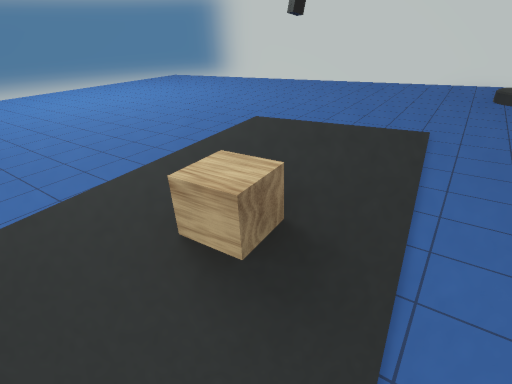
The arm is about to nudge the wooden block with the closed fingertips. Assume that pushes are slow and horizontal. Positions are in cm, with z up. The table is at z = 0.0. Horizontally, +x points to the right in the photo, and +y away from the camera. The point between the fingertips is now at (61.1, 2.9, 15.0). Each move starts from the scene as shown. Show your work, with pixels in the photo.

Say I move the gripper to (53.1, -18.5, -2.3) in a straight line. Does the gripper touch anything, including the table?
Path of the gripper's tip: (294, 13) to (220, 256)
Height above the table: 15.0 cm to -2.3 cm
After 22.4 cm, a finger hits the wooden block at (237, 188).
Answer: Yes

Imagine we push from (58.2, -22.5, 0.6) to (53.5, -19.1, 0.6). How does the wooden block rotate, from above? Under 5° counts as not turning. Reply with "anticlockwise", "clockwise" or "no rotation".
Center of mass: (230, 198)
Path: (292, 259) to (220, 229)
Looking along the push, its line passes 1.5 cm left of the center of mass.
Pushing on the left turns it clockwise.
Answer: clockwise

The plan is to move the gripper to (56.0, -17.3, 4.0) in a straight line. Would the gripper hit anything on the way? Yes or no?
Path of the gripper's tip: (294, 13) to (253, 174)
Height above the table: 15.0 cm to 4.0 cm
After 22.0 cm, a finger hits the wooden block at (268, 159).
Answer: Yes
